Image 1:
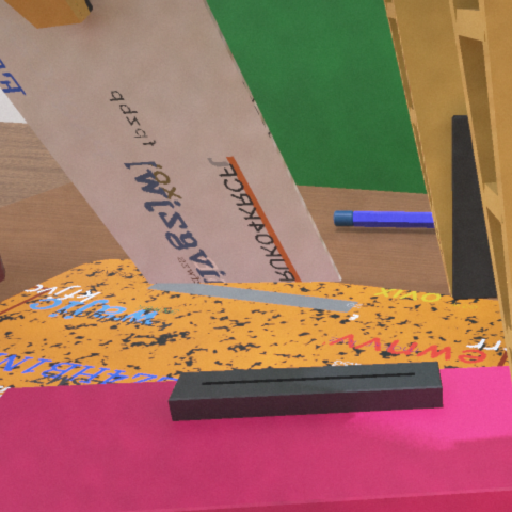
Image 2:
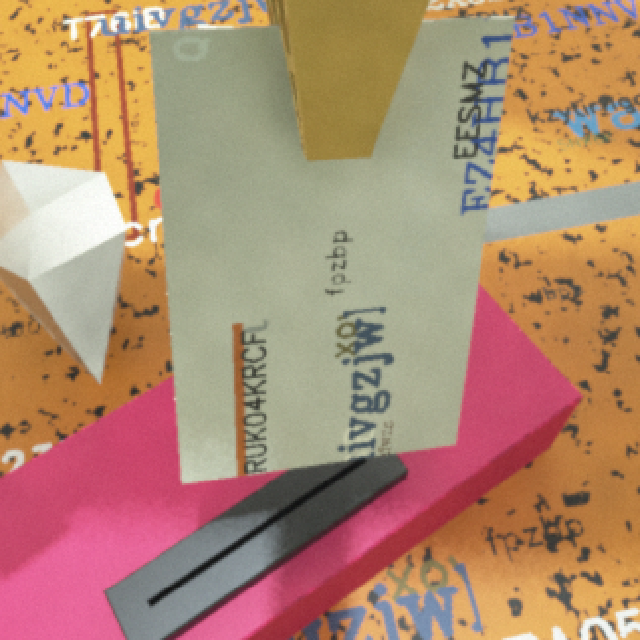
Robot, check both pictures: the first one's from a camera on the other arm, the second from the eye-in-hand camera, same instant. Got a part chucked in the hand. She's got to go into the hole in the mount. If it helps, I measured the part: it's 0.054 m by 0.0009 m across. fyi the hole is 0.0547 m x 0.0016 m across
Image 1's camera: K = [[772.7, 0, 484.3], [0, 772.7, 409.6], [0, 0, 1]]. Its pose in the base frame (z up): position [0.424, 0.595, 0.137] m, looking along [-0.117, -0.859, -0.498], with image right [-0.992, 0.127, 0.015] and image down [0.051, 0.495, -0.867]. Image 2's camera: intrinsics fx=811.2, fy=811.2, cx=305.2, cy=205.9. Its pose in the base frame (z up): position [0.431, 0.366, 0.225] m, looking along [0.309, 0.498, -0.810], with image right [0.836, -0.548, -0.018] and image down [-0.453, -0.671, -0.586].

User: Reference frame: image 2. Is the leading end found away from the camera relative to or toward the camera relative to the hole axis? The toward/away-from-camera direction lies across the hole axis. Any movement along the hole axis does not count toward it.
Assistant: away

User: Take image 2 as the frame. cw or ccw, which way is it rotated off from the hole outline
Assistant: cw

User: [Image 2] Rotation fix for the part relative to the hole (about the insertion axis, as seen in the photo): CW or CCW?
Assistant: CCW

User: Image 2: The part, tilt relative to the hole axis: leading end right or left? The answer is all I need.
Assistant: left

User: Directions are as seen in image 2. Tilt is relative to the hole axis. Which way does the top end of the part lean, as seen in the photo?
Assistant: Right

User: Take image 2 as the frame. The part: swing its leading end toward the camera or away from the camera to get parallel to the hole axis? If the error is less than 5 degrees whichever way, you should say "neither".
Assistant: away

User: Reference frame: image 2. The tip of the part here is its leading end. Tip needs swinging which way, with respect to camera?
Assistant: Away from the camera.

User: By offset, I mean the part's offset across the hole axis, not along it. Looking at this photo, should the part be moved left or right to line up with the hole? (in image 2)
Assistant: It should be moved left.
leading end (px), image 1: (242, 281)
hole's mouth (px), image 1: (309, 378)
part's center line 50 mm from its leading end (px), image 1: (125, 96)
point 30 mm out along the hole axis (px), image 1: (297, 268)
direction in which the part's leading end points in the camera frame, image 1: [0.21, 0.59, 0.78]
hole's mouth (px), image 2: (261, 527)
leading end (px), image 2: (322, 462)
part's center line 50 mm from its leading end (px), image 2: (331, 239)
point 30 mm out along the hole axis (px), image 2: (251, 485)
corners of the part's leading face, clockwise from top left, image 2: (189, 480), (447, 442), (448, 446), (189, 483)
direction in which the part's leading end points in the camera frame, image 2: [-0.02, 0.88, 0.47]
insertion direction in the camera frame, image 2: [0.02, 0.59, 0.81]
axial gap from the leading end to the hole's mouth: 26 mm
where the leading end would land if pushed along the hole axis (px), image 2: (322, 502)
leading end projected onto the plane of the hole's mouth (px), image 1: (256, 376)

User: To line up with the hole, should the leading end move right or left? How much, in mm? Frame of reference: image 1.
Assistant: right, 13 mm

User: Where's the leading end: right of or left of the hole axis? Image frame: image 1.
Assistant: left

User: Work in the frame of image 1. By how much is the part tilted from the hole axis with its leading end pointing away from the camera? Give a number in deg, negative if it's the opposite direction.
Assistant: 19

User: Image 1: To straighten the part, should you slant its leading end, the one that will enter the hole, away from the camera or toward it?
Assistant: toward

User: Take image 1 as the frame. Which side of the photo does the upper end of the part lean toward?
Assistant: The left.

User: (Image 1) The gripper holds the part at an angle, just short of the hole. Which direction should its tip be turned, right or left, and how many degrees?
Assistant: Left, 19 degrees
